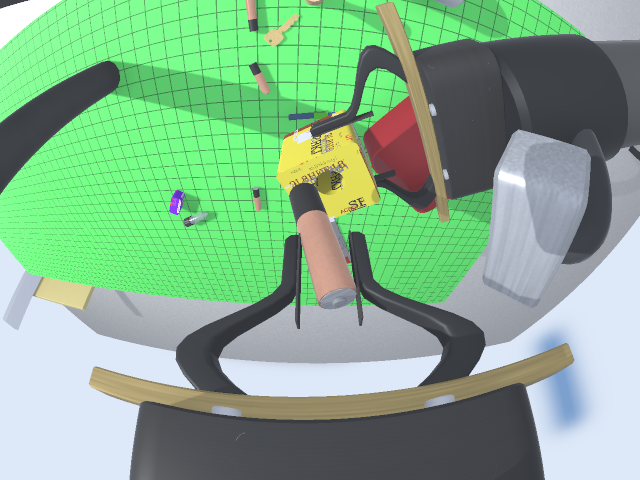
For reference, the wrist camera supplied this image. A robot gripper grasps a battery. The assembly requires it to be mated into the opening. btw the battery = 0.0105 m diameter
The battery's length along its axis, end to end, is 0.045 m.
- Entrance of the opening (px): [329, 183]
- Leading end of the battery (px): [303, 194]
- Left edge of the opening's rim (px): [314, 183]
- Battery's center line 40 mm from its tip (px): [334, 286]
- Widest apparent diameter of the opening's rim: 30 px
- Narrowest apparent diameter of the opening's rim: 24 px
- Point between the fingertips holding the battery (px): [325, 237]
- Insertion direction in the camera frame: [-0.03, -0.75, 0.66]
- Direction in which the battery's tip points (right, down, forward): [-0.24, -0.71, 0.66]
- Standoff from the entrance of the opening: 16.6 mm
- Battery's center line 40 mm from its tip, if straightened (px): [301, 292]
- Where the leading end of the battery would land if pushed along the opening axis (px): [304, 168]
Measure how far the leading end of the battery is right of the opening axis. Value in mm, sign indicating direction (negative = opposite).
-10.5
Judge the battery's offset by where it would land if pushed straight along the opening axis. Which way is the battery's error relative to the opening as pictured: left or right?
Left
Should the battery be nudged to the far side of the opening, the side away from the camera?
Yes
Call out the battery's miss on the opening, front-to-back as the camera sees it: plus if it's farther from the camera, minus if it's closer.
-7.9 mm
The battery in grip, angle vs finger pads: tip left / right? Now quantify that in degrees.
Left, 13 degrees
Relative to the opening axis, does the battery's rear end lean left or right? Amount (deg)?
Right, 12 degrees
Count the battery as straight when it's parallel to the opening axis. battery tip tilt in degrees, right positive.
-12
